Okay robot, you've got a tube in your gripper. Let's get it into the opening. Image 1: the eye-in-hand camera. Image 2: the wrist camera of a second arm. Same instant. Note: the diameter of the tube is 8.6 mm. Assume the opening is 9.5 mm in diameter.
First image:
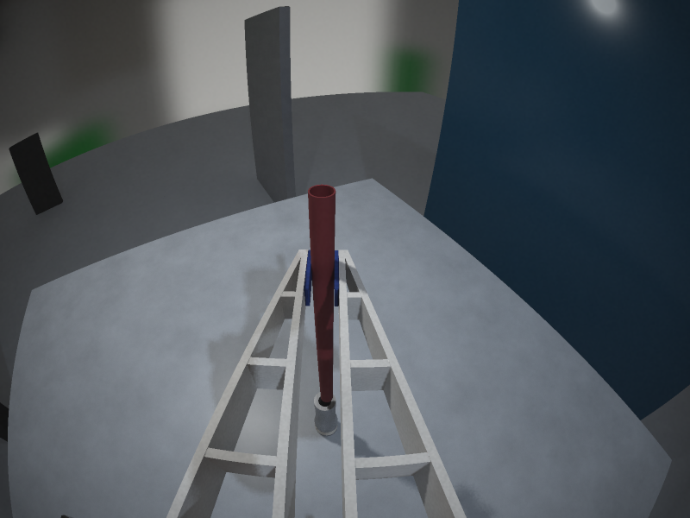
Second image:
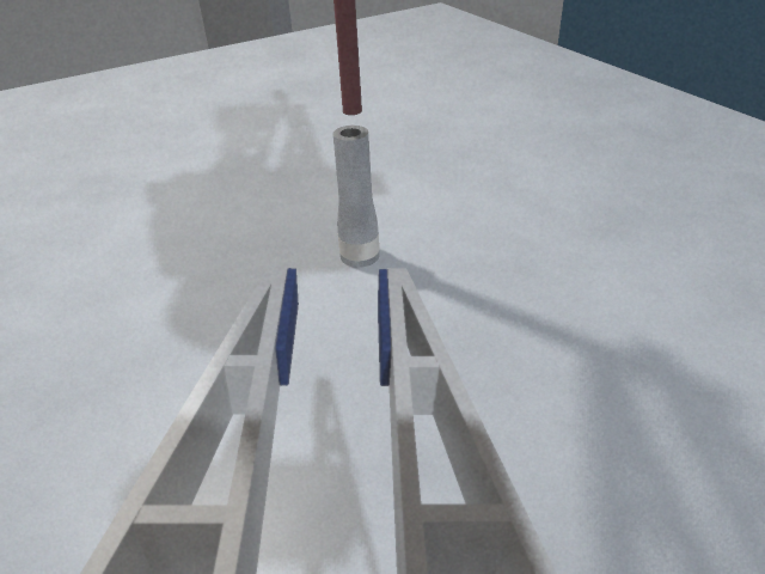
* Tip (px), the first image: [326, 396]
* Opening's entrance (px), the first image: [324, 400]
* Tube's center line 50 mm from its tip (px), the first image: [325, 364]
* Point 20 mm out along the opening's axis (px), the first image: [324, 390]
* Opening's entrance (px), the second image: [350, 132]
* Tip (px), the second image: [352, 111]
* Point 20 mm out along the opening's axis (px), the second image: [347, 89]
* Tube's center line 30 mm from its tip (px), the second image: [347, 41]
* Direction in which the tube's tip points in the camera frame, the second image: [0.04, 0.78, 0.62]
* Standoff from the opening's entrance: 10.3 mm
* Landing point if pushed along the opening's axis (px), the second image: [354, 133]
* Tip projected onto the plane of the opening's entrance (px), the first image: [326, 401]
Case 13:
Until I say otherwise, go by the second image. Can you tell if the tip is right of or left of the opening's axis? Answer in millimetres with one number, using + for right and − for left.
1.5
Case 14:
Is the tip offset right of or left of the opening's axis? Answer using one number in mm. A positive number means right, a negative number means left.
1.5
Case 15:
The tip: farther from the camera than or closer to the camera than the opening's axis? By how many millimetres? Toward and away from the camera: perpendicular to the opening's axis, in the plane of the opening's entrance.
Closer, 1.0 mm
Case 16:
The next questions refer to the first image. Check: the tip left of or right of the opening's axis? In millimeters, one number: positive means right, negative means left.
1.5
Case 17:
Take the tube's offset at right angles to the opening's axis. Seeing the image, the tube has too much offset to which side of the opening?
The right
